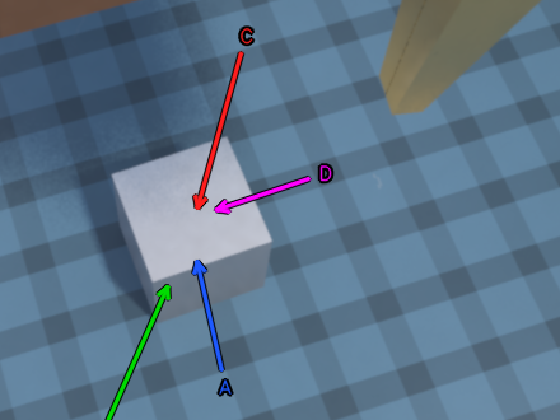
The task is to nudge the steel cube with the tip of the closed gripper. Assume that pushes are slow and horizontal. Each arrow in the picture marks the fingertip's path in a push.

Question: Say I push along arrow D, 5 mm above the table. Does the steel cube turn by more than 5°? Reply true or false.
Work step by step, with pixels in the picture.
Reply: The push goes from (308, 178) to (217, 209).
In the picture, it goes mostly left.
The center of mass is at (190, 232). Projected to the push's height, it's at (190, 248).
The push's line passes above the center of mass.
Pushing left, above the center of mass, turns it counterclockwise.
Answer: true
